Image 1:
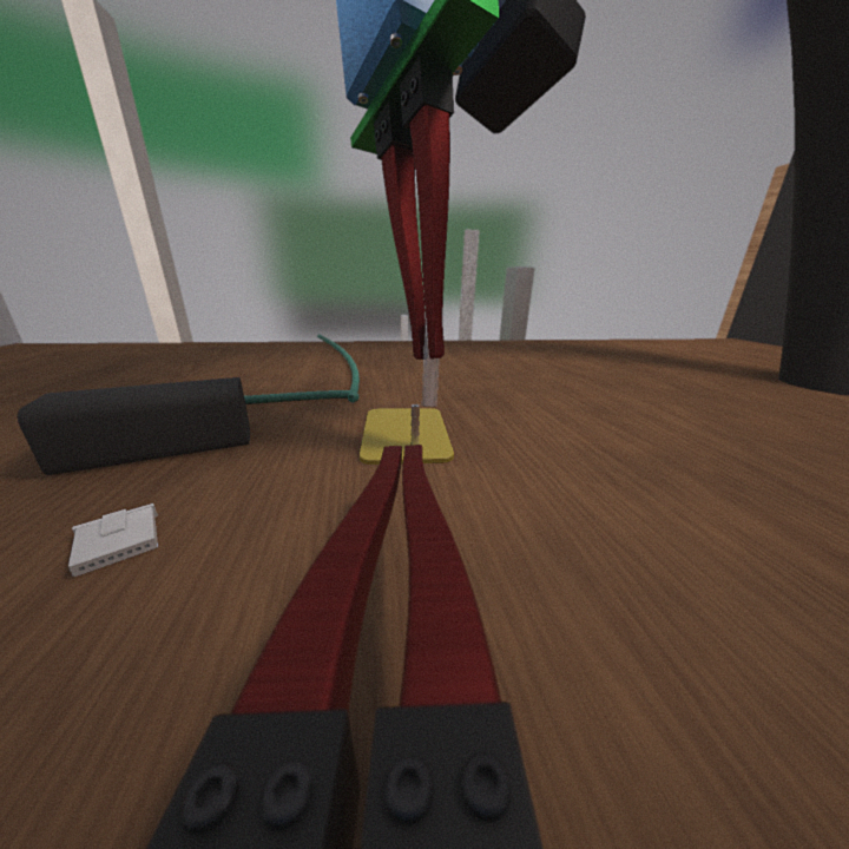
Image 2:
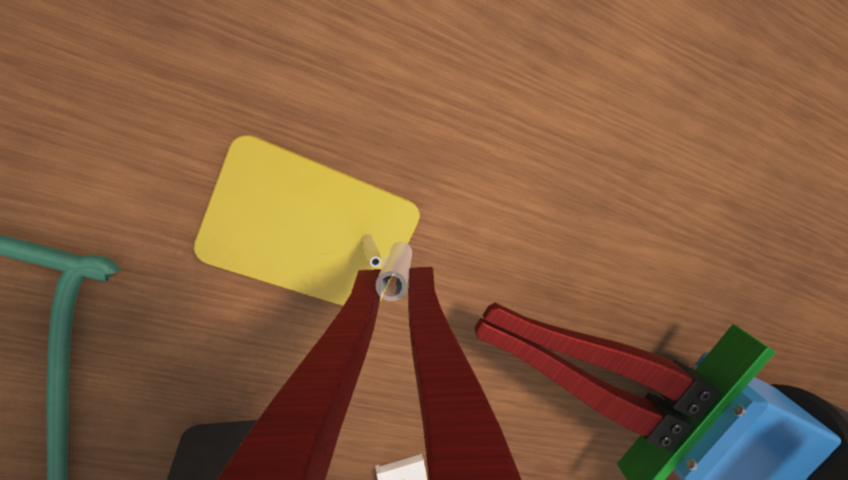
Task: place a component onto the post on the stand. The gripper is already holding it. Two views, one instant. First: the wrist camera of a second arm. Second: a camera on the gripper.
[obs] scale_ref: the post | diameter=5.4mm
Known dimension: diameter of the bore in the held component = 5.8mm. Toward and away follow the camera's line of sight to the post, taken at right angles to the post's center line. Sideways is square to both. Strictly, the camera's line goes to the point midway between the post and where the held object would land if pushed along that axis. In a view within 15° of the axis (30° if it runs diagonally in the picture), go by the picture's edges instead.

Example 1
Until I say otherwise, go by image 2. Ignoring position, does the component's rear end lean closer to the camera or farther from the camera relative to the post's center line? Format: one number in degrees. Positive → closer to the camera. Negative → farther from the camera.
14.5
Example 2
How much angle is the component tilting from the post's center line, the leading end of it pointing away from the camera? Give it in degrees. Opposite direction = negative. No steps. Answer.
14.5
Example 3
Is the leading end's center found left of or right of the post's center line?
Right
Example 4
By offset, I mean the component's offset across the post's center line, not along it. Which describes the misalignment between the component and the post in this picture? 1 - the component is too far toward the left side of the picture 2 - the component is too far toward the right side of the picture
2
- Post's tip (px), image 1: (415,405)
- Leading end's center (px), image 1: (429,406)
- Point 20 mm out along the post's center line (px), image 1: (415,371)
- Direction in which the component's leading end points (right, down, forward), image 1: [-0.04, 0.99, 0.11]
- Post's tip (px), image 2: (375,261)
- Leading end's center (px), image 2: (400,252)
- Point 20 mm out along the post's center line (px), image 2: (384,284)
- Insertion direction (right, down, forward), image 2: [-0.24, -0.33, 0.91]
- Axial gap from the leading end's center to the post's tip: 2 mm
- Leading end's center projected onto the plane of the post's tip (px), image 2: (399,250)
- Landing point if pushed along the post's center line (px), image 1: (429,409)
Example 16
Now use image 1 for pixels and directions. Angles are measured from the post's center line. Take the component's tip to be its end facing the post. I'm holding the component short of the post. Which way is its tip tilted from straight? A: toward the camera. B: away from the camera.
A
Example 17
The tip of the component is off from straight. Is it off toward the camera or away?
toward
